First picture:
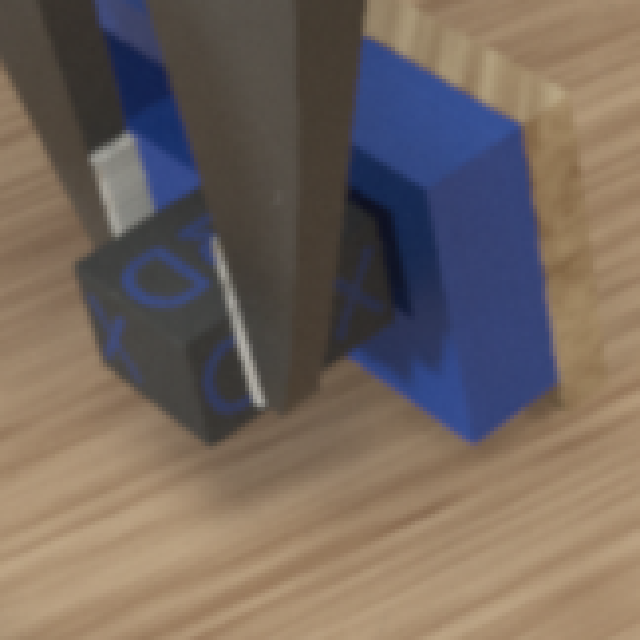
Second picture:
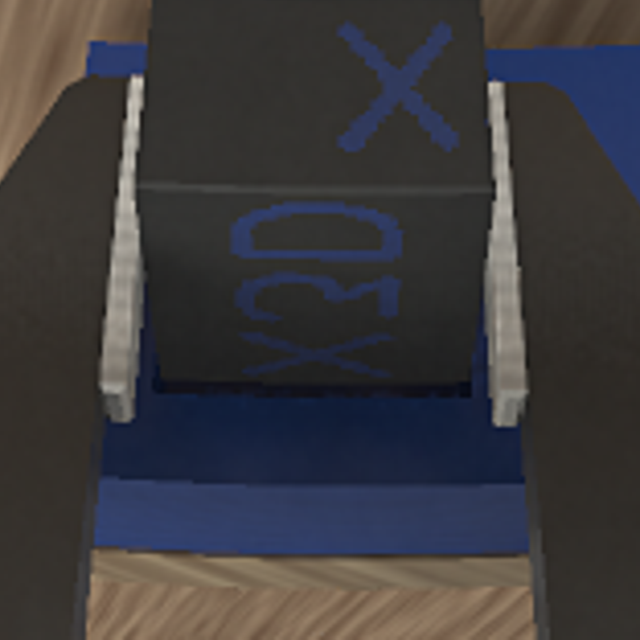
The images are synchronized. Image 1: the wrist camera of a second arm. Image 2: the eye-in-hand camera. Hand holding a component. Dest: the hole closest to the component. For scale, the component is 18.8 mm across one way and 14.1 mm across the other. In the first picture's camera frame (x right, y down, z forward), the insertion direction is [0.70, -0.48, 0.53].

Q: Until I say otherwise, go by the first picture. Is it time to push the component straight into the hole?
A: Yes. It's lined up and straight, so guide it straight in.
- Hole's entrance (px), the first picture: [343, 227]
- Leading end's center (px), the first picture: [329, 232]
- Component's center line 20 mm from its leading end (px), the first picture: [176, 332]
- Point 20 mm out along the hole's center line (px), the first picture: [191, 327]
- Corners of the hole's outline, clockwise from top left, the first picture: [272, 135], [392, 211], [414, 320], [297, 242]
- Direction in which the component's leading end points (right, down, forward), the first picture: [0.69, -0.48, 0.54]
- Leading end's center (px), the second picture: [315, 293]
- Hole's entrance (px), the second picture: [313, 300]
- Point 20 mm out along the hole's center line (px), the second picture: [314, 140]
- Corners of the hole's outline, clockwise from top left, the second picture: [166, 203], [461, 208], [472, 397], [151, 392]
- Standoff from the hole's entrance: 2 mm
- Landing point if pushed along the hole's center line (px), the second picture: [315, 304]
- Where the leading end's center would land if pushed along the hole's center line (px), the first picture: [341, 224]
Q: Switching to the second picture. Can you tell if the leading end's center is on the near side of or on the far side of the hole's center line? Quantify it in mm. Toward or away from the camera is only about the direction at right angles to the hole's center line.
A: 0 mm
